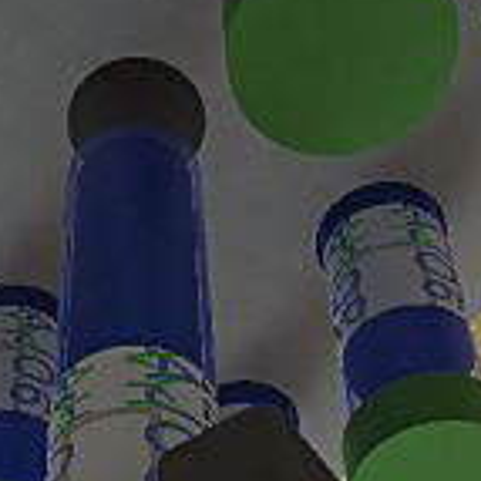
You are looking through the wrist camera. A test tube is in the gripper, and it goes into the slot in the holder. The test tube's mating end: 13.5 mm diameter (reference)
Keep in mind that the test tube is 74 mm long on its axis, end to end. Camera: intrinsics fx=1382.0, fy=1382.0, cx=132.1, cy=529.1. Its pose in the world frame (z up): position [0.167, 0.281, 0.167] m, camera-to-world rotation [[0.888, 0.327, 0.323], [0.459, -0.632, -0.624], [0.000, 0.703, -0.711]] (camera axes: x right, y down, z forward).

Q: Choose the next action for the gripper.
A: It's lined up and straight, so guide it straight in.

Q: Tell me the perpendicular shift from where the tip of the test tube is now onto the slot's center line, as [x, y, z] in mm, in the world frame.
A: [0.0, 0.5, 0.0]

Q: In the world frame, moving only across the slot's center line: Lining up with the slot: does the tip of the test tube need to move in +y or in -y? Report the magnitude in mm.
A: 1 mm +y

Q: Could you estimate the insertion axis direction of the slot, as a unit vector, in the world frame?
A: [0.00, 0.00, -1.00]

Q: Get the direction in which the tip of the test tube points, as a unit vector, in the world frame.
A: [0.00, 0.00, -1.00]

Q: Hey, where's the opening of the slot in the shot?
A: [136, 123]

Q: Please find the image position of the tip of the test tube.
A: [134, 178]

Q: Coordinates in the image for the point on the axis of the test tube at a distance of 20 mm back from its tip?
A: [134, 295]

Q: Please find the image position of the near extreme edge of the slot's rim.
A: [136, 56]

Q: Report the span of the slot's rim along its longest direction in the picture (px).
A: 139

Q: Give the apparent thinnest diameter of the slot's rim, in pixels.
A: 127

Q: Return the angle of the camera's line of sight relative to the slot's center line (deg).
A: 28.3

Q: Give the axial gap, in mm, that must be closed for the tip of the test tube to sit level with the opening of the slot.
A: 10 mm

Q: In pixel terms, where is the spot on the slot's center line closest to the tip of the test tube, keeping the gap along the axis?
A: [136, 174]

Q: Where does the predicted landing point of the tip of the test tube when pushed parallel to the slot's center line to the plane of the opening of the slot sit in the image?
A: [134, 127]
